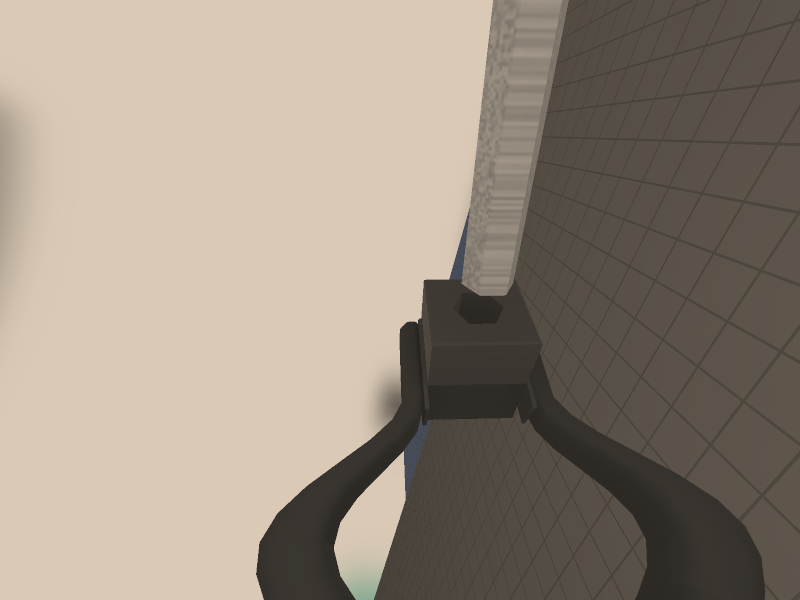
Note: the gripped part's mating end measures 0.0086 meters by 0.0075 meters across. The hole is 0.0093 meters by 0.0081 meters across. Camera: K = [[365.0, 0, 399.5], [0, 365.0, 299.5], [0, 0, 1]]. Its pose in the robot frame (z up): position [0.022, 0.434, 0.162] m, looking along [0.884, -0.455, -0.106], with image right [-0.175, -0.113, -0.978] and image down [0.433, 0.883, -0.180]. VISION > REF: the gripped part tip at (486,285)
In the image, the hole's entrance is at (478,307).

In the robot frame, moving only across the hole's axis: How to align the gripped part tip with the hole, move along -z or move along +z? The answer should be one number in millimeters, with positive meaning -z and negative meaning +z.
-0.3

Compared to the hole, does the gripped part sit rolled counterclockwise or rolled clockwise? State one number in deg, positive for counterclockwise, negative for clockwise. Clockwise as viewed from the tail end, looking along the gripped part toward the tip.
0

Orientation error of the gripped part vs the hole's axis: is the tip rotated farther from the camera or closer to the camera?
closer

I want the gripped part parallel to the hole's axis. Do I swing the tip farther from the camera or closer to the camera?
farther

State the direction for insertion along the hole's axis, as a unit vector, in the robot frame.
[0.92, 0.35, -0.20]

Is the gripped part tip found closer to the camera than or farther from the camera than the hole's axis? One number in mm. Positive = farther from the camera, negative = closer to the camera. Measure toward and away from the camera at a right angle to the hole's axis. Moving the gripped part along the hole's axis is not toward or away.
-1.4

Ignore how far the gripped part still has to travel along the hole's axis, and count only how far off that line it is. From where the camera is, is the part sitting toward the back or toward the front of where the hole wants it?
front

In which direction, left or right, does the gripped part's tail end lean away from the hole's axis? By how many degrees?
left, 3 degrees

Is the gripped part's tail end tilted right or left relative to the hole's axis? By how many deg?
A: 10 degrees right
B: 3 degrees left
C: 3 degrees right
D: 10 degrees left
B

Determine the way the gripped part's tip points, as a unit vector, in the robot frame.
[0.84, 0.51, -0.20]

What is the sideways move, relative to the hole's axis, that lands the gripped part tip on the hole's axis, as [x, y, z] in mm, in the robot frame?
[0.6, -1.4, 0.3]
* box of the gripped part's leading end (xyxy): [465, 276, 508, 295]
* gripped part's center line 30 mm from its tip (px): (519,74)
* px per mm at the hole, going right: 5.6
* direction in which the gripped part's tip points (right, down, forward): [-0.01, 0.85, 0.53]
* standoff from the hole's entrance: 6.4 mm
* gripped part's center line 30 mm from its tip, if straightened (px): (532,80)
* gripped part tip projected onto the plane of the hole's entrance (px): (480,313)
